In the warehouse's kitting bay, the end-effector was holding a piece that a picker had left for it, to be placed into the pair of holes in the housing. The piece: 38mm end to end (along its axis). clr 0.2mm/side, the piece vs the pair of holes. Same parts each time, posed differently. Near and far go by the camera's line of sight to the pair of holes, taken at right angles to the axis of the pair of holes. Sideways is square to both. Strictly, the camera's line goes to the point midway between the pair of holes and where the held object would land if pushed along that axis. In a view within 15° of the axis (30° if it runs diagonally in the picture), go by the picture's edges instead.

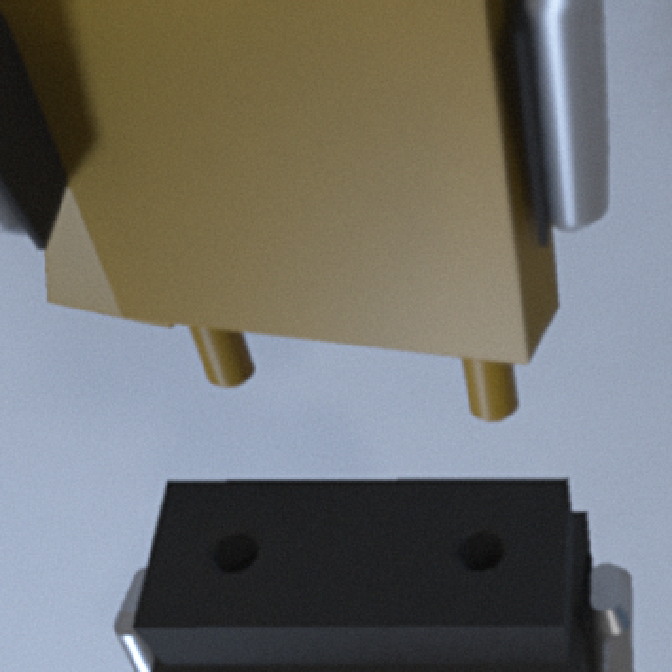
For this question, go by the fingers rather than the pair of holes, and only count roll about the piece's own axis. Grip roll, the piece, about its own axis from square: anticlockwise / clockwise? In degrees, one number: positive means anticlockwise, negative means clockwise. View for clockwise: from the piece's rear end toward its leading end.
-14
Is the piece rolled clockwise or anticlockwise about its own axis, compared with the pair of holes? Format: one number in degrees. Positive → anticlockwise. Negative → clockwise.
-14
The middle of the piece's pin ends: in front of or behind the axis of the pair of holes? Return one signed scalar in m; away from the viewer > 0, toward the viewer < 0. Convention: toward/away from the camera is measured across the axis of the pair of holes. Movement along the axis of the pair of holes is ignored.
0.0023
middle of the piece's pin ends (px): (360, 394)

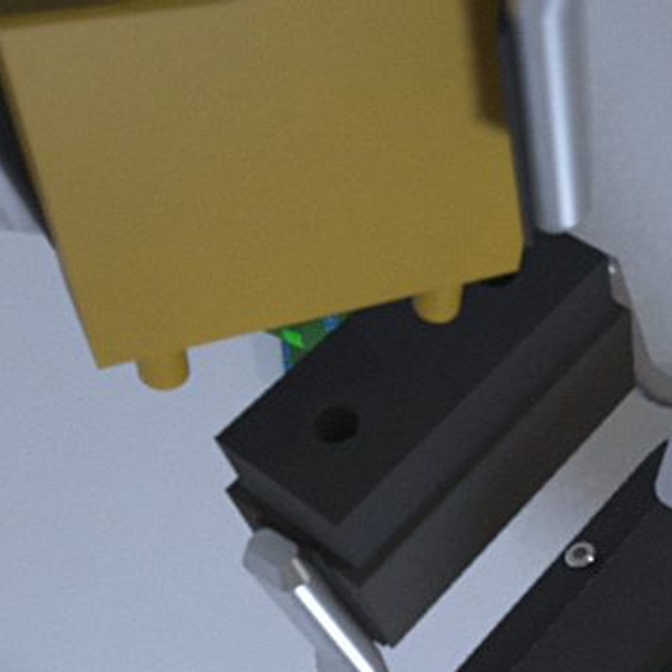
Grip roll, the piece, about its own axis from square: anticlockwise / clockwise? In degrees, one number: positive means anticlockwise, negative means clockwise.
28
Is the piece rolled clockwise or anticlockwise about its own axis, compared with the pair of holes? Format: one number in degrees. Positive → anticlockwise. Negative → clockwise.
-25
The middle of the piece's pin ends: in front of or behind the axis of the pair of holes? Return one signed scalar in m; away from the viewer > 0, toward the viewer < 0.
-0.0066
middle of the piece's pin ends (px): (306, 339)

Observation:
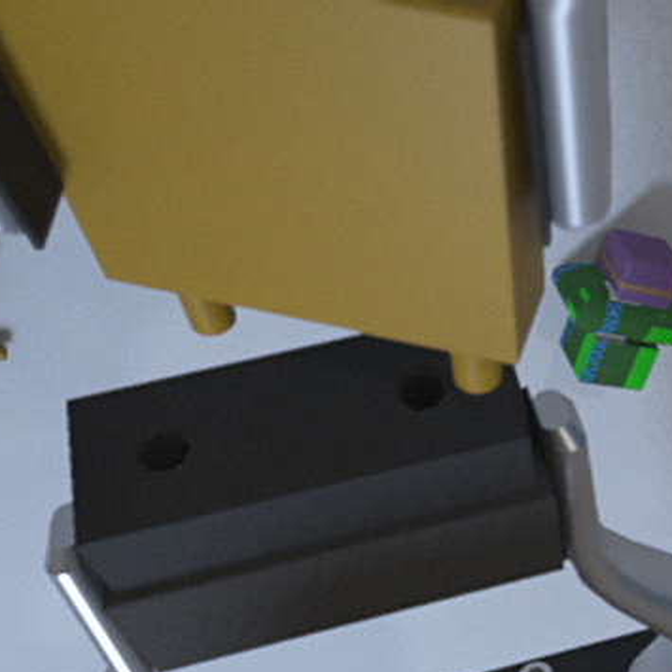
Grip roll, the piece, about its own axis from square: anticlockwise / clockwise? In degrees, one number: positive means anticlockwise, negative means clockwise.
-13
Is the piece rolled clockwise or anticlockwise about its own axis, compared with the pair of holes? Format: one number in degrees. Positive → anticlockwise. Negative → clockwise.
-29
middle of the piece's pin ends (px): (345, 350)

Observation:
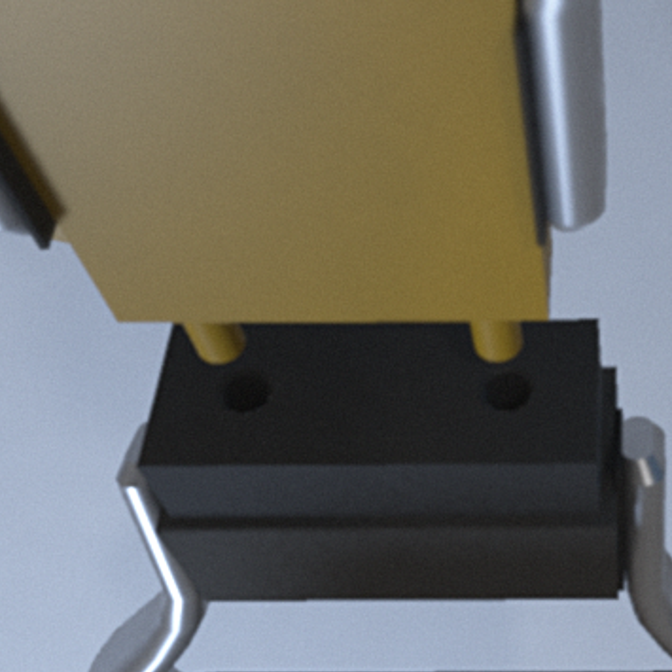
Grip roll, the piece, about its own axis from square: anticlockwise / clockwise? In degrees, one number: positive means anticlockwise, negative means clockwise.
0
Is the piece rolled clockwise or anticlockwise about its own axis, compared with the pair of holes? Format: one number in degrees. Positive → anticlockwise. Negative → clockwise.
0
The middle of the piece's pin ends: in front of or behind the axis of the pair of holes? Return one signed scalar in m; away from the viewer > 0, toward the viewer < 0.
0.0000
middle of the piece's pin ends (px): (361, 348)
